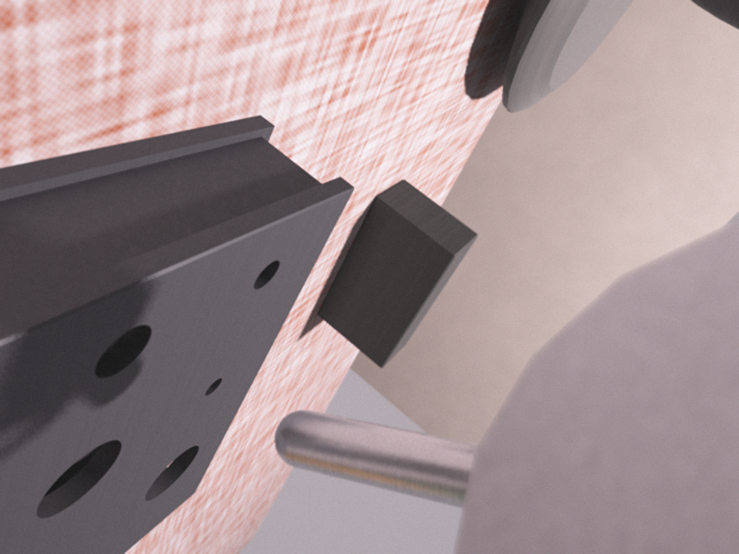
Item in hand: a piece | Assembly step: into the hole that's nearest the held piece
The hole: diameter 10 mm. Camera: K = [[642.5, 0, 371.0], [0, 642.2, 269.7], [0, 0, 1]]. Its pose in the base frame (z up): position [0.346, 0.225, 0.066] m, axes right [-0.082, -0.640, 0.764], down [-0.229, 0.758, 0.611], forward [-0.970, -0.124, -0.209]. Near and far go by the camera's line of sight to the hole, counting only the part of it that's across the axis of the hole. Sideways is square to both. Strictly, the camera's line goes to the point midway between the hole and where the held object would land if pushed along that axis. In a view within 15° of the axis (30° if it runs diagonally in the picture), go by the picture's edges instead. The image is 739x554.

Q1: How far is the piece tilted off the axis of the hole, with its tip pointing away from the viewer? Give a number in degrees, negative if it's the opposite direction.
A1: 24
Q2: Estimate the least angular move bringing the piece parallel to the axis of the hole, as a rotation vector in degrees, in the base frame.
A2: [-28, -18, 0]
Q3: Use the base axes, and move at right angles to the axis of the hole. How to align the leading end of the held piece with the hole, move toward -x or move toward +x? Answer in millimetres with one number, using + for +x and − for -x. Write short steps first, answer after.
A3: Move toward the bottom of the picture ≈ 6.3 mm, along [0.19, 0.98, 0.00]
Move away from the viewer ≈ -8.3 mm, along [-0.98, 0.19, 0.00]
x: 6.3 × 0.19 + -8.3 × -0.98 = 9.3 mm
Final answer: 9.3
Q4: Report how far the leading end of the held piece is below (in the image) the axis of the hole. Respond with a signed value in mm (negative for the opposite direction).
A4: -6.3
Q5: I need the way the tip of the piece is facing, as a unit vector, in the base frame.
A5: [-0.29, 0.47, -0.83]
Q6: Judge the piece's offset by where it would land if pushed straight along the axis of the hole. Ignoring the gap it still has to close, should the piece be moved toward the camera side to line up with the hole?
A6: Yes
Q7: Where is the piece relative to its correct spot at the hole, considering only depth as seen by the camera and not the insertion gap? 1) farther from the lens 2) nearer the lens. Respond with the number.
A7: 1
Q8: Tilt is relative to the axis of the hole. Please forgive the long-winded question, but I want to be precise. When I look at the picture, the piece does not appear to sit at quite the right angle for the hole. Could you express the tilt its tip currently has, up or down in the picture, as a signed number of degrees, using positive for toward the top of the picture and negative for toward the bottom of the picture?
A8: -24°
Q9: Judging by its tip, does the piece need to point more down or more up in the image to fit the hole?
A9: up
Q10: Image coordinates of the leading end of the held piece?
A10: (279, 433)
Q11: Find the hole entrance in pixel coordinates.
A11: (124, 351)
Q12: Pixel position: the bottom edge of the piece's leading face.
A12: (274, 445)
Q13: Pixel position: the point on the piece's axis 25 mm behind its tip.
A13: (434, 467)
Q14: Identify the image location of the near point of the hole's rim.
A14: (112, 342)
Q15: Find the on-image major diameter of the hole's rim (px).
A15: 73 px
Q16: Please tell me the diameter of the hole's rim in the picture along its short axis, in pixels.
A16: 27 px
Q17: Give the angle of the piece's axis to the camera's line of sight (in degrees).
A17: 61 degrees
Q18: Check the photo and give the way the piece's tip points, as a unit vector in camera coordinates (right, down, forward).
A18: [-0.91, -0.09, 0.40]
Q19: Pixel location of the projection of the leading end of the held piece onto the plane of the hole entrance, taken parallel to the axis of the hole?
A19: (170, 335)
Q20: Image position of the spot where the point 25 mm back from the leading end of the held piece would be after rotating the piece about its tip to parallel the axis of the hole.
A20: (405, 547)
